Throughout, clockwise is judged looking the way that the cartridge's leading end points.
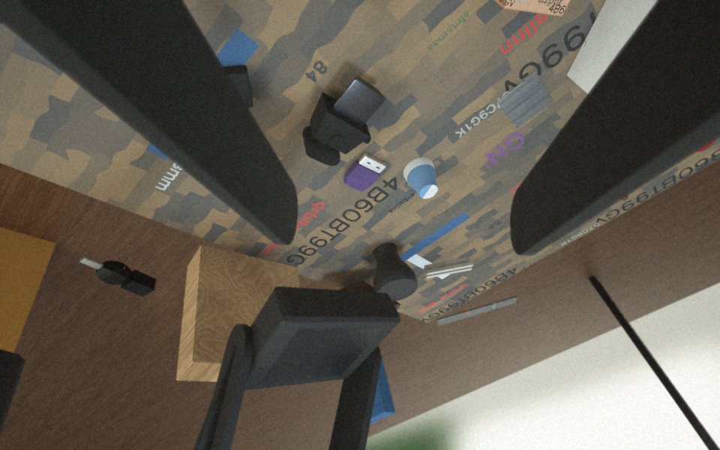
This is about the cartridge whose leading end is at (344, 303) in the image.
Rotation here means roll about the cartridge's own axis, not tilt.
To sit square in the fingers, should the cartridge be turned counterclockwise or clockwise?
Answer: counterclockwise
